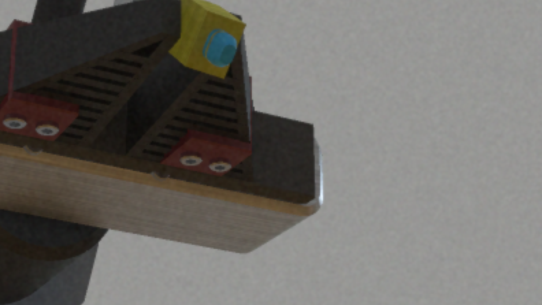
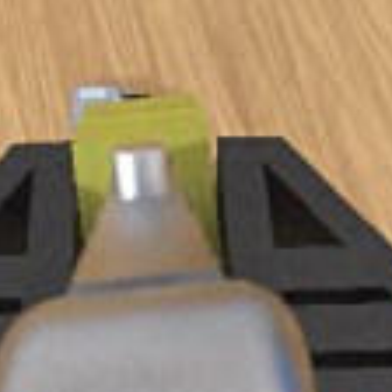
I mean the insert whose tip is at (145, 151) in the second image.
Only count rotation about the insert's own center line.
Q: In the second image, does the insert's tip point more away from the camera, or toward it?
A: away

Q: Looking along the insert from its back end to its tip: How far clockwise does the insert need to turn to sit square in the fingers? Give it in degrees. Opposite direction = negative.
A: 4
